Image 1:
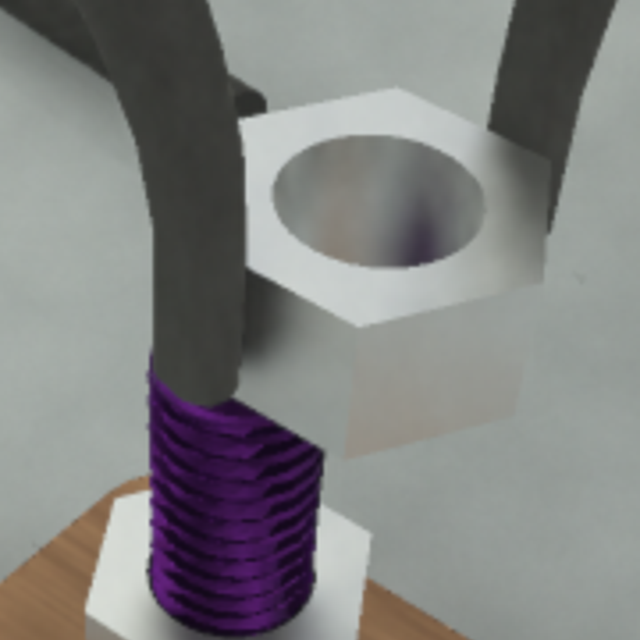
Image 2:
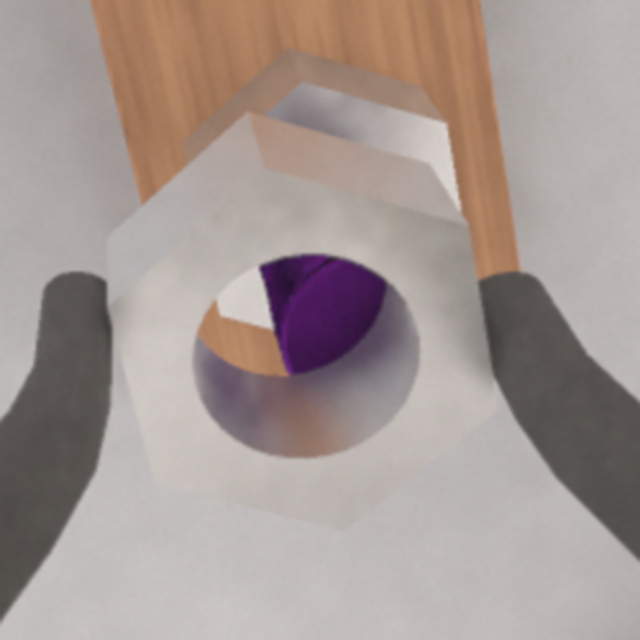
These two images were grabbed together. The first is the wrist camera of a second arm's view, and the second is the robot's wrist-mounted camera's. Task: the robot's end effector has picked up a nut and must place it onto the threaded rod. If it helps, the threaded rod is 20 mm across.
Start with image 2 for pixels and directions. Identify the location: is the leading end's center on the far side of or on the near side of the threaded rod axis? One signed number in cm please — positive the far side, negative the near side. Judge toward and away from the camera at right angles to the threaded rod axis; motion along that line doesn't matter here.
-1.03
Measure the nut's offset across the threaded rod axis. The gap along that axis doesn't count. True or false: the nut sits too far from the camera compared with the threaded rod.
False
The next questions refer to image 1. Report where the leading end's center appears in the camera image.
(363, 336)
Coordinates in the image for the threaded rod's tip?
(241, 356)
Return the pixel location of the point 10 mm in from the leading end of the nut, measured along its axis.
(372, 258)
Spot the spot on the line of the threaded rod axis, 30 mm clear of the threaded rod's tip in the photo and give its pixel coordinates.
(254, 103)
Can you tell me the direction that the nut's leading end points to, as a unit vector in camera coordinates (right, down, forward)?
[-0.04, 0.60, 0.80]
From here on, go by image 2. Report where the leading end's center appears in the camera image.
(285, 284)
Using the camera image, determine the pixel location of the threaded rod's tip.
(373, 338)
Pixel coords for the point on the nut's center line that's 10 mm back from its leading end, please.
(296, 326)
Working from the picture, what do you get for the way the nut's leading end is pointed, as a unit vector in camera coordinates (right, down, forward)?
[-0.01, -0.39, 0.92]
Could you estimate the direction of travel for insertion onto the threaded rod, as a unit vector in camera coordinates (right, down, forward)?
[-0.01, -0.39, 0.92]
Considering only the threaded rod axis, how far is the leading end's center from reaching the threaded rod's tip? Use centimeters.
0.32 cm
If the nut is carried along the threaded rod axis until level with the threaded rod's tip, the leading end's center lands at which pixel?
(281, 272)
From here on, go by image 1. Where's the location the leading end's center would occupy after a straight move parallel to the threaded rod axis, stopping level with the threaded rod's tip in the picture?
(360, 359)
